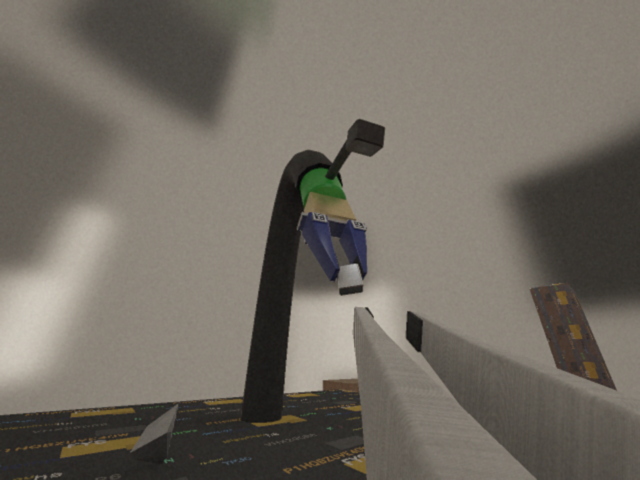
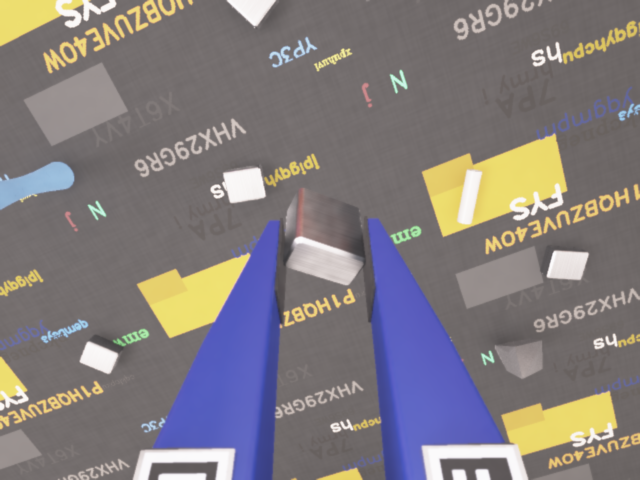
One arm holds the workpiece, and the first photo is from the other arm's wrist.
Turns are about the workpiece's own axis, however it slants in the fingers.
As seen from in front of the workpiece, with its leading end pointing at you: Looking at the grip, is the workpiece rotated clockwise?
no
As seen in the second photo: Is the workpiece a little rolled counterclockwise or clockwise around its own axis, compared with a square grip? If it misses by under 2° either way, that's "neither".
clockwise
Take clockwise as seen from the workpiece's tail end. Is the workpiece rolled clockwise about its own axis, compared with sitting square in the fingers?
yes
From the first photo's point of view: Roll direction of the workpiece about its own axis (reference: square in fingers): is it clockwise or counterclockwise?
counterclockwise
